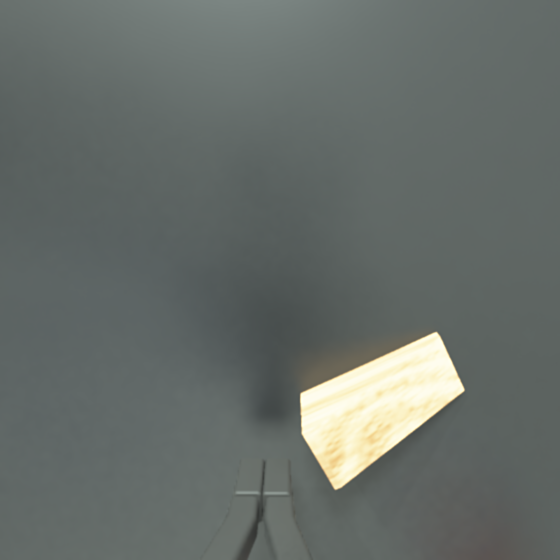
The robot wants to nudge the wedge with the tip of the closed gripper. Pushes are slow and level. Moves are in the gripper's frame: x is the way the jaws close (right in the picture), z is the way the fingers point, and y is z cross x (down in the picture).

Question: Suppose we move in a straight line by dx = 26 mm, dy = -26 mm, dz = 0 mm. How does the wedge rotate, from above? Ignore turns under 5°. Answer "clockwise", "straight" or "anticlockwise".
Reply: clockwise

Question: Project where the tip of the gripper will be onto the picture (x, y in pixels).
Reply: (340, 409)
